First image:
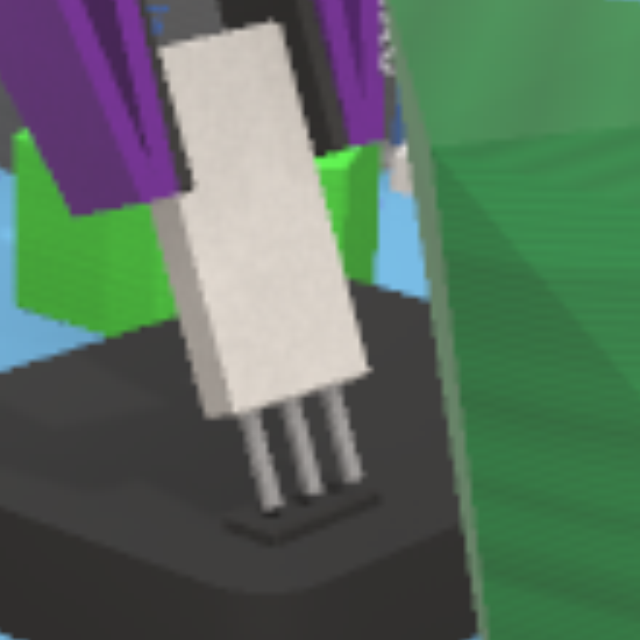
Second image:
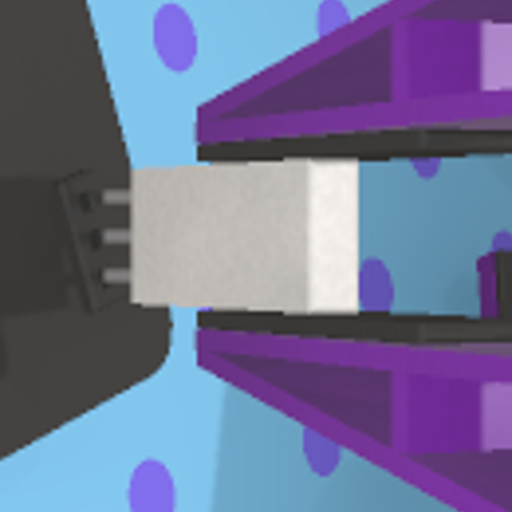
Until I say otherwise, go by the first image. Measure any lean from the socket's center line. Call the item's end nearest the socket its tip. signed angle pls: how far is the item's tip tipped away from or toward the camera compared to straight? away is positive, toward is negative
-13.6°

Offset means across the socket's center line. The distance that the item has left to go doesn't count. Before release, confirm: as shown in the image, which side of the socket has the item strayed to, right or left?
Right

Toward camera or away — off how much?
1 mm toward the camera.

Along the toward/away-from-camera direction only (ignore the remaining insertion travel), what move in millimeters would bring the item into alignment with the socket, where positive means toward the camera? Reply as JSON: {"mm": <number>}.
{"mm": -1}

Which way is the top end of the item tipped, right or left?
It's tipped left.

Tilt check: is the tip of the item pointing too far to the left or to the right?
right
